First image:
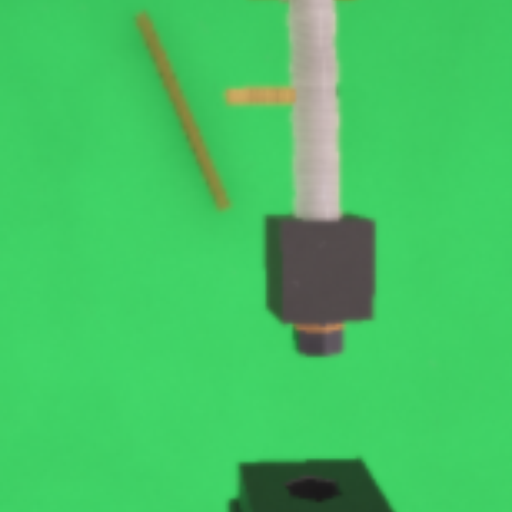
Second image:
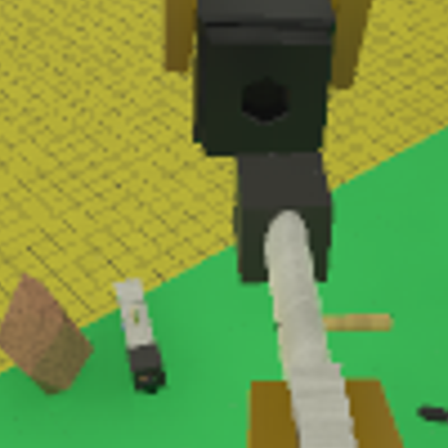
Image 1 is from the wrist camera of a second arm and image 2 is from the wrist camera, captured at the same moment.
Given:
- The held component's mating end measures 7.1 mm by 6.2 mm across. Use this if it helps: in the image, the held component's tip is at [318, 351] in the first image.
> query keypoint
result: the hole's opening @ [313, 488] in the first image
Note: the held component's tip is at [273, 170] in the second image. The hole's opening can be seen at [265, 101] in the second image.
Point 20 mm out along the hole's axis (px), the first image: [320, 353]
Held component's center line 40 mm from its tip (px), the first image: [312, 53]
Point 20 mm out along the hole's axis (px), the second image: [274, 163]
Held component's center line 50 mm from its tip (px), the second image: [314, 414]
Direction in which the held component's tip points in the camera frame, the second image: [-0.03, -0.64, 0.77]
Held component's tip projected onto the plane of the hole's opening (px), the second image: [264, 109]
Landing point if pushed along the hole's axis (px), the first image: [312, 484]
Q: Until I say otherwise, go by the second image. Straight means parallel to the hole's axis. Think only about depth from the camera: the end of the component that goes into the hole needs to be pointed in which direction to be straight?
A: Away from the camera
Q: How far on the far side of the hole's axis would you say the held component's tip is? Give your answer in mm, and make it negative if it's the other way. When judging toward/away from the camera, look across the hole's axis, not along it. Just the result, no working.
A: 1.3
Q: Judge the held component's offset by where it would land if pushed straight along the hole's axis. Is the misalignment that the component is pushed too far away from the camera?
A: Yes
